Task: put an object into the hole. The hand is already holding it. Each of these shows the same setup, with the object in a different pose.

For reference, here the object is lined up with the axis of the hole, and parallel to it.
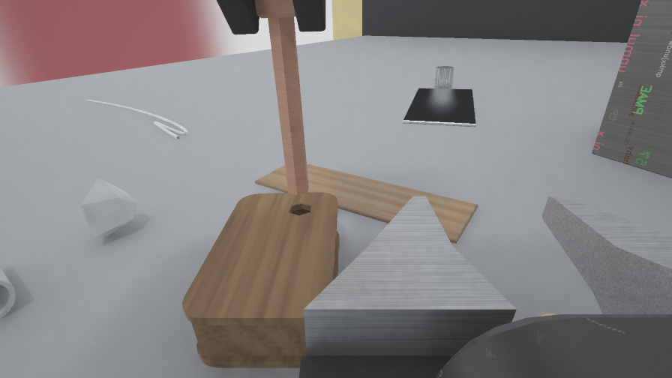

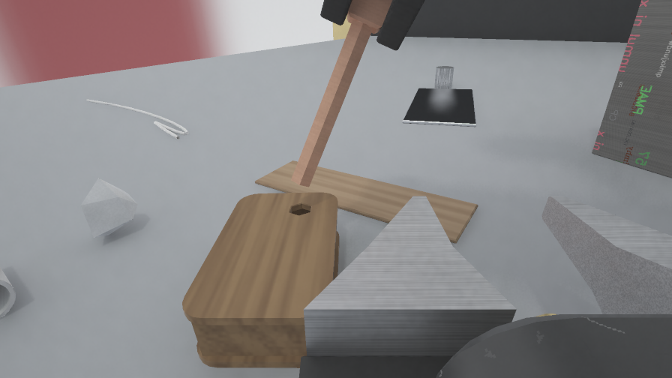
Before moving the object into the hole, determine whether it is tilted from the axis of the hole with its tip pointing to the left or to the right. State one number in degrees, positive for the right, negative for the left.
-26

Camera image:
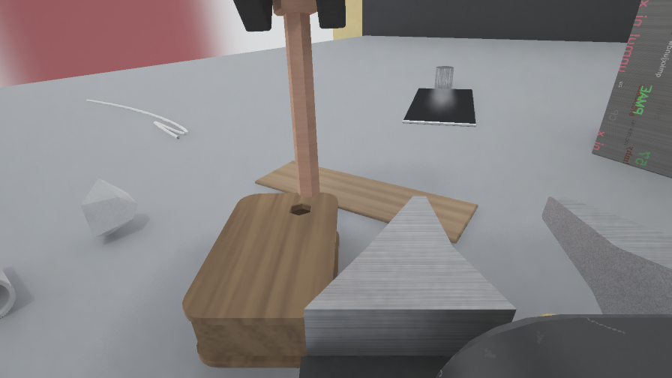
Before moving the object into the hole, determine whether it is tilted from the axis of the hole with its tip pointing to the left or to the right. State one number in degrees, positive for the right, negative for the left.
-1

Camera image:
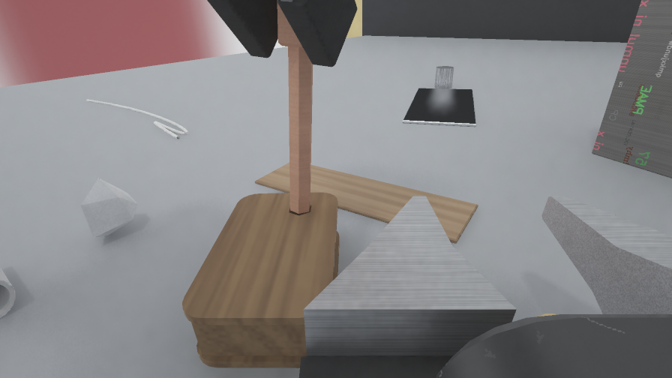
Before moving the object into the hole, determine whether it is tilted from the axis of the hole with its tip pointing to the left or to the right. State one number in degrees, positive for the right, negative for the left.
-5
